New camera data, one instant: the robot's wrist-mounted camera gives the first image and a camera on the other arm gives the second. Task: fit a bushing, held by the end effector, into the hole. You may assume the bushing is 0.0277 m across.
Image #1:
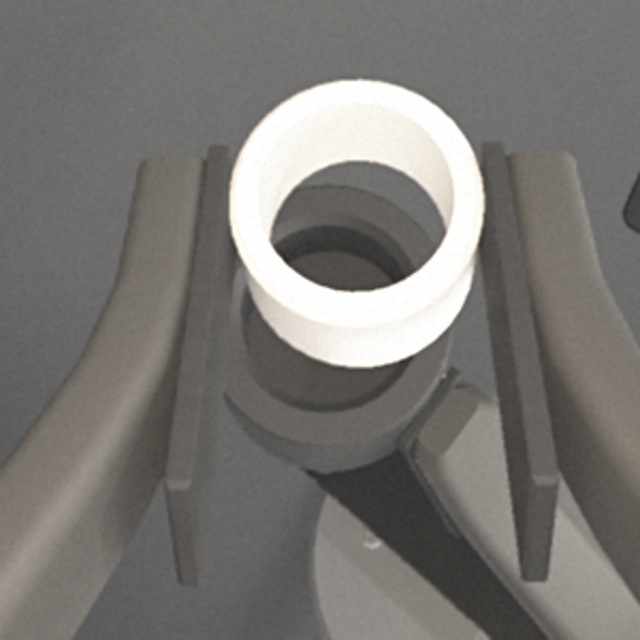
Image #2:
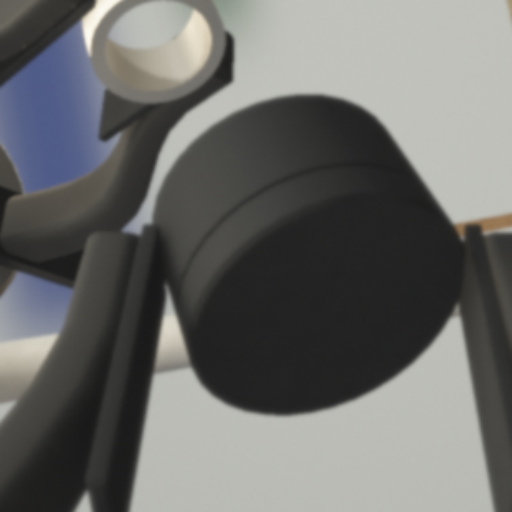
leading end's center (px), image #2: (159, 46)
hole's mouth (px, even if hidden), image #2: (280, 201)
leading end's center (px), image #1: (358, 245)
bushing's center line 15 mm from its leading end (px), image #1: (356, 199)
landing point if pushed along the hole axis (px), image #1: (359, 351)
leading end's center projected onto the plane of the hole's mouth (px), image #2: (229, 221)
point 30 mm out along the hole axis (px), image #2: (230, 98)
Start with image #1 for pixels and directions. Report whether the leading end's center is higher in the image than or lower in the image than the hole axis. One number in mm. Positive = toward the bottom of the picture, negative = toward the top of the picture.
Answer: +6.6
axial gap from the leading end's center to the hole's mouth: 54.6 mm
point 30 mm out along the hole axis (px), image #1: (321, 252)
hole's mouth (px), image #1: (326, 308)
